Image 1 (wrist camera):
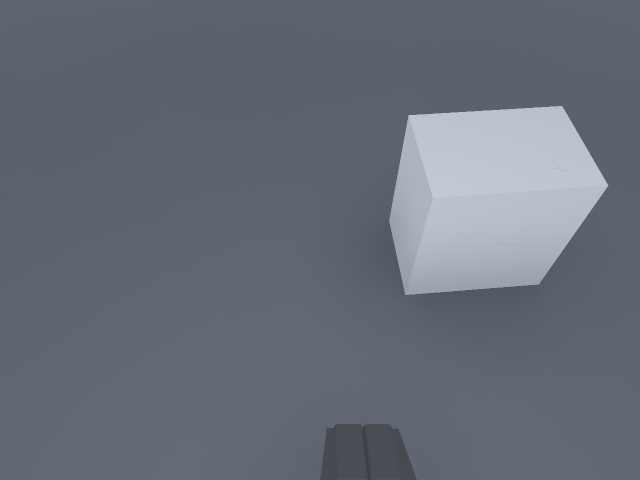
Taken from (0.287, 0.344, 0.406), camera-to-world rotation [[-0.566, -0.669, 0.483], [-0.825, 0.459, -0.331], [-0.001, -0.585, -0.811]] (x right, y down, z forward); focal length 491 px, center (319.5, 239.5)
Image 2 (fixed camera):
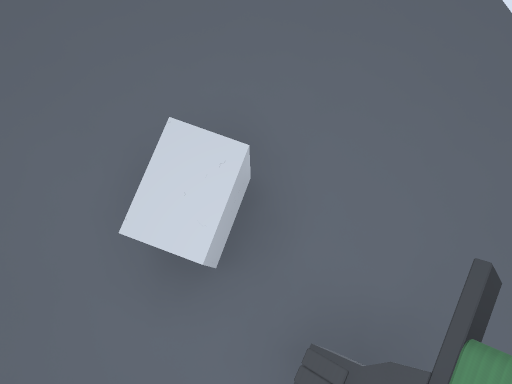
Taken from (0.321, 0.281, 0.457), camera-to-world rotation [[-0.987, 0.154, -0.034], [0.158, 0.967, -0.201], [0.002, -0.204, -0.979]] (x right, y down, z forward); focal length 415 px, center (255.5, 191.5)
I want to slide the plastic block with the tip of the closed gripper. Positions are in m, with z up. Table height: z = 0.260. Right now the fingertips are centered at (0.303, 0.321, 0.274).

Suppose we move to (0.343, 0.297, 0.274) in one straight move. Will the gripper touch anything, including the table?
No.

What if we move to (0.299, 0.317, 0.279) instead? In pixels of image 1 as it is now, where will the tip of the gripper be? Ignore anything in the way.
(383, 462)
